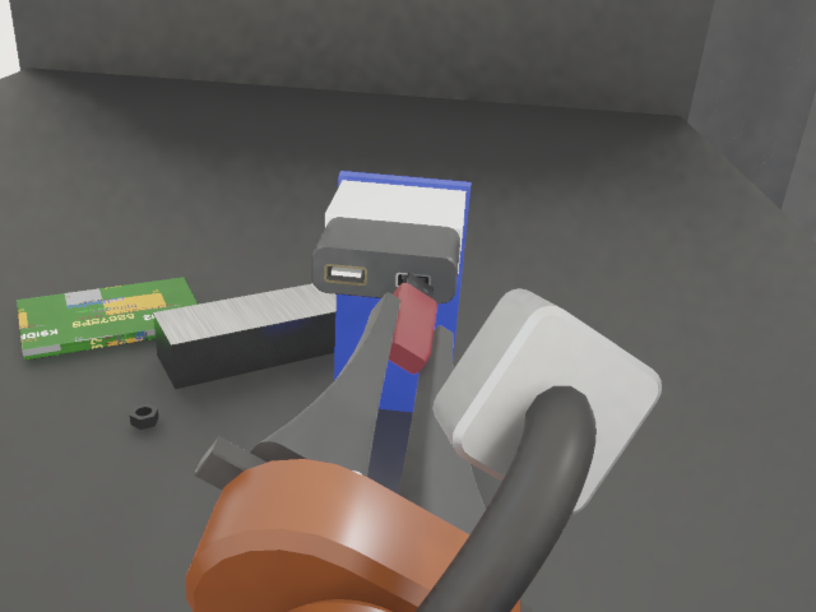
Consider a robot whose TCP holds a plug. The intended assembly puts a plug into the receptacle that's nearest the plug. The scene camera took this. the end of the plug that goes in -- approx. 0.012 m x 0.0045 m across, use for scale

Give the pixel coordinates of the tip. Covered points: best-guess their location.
(418, 283)
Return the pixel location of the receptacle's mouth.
(413, 281)
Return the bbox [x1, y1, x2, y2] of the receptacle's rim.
[397, 274, 429, 288]
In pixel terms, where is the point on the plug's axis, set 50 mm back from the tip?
(404, 358)
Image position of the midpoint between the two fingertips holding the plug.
(412, 321)
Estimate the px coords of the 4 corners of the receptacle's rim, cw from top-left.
(398, 274), (429, 277), (428, 288), (397, 285)
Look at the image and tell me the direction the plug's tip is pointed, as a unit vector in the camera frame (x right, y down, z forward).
[0.10, -0.53, 0.84]
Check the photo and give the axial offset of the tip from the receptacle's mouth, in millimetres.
5.0 mm
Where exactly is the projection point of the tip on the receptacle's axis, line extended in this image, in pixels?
(412, 286)
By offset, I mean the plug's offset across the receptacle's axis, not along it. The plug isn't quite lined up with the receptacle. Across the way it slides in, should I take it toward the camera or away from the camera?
away
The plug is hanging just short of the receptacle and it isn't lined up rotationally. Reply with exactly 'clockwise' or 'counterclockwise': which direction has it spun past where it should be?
clockwise
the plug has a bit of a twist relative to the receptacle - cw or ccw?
cw
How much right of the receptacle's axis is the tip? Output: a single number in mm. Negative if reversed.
2.2
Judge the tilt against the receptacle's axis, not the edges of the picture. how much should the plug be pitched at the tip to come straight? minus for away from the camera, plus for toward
-6°
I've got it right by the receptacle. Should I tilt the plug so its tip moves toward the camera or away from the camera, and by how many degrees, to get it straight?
Tip away from the camera, 6°
